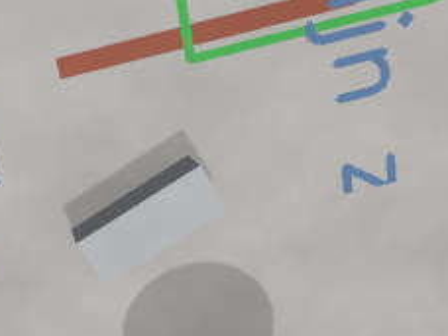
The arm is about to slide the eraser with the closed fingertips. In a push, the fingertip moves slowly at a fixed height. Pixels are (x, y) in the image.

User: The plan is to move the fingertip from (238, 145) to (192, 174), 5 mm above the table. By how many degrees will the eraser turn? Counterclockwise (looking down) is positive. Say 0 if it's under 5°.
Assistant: 0
